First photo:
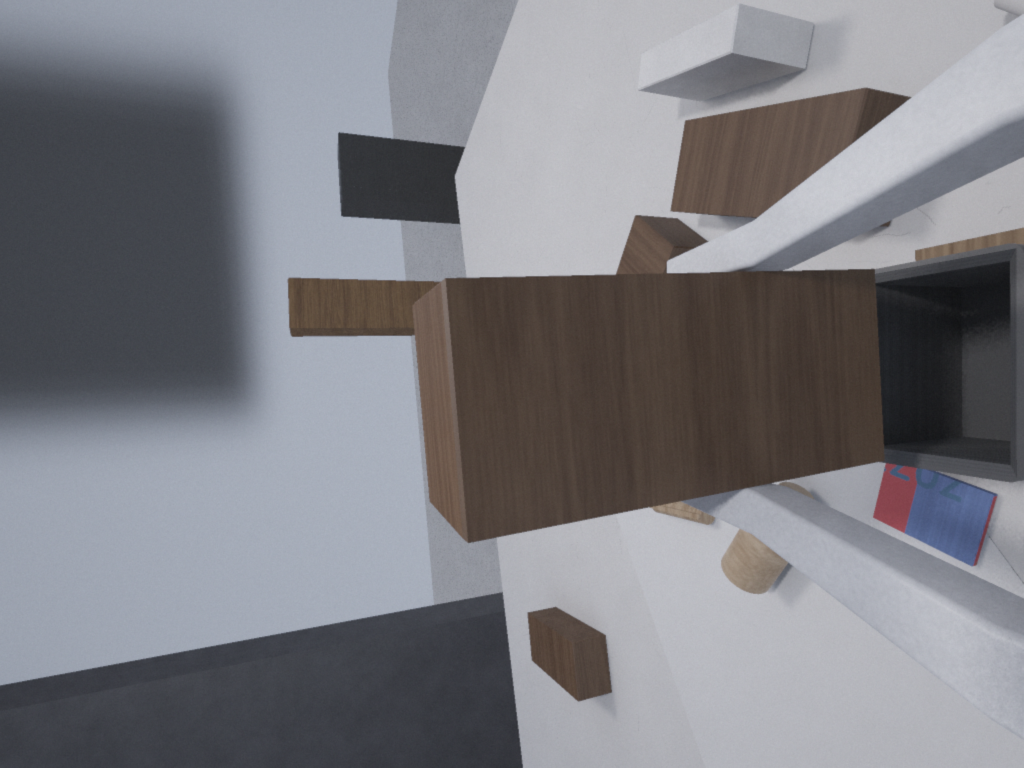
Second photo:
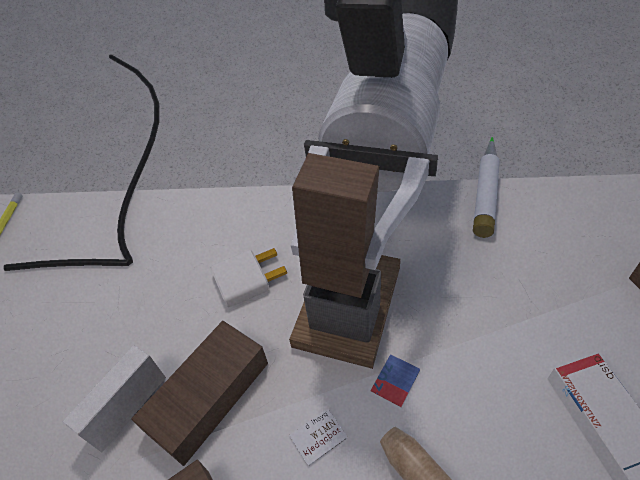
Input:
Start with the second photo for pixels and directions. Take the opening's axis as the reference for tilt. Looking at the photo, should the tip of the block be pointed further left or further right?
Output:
It should be pointed further right.
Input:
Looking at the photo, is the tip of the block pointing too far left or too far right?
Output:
It's pointing too far left.
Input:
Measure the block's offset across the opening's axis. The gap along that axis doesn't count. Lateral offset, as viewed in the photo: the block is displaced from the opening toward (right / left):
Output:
Left
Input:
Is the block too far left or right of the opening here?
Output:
left
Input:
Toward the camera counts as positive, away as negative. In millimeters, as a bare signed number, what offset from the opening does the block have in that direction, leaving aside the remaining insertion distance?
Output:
7.7
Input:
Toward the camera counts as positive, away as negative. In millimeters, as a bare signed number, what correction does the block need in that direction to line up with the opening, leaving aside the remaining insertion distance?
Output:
-7.7
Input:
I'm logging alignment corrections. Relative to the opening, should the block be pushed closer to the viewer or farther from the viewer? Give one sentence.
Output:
It should be pushed farther from the viewer.
